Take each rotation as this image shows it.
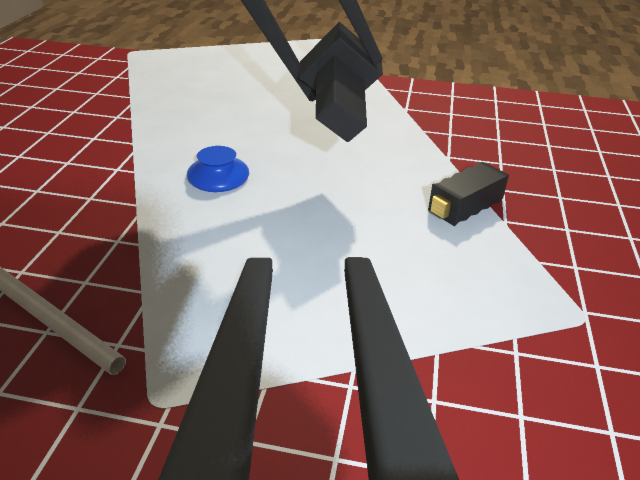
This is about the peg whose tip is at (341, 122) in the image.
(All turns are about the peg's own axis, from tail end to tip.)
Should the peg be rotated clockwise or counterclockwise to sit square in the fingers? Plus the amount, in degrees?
Clockwise, 14 degrees
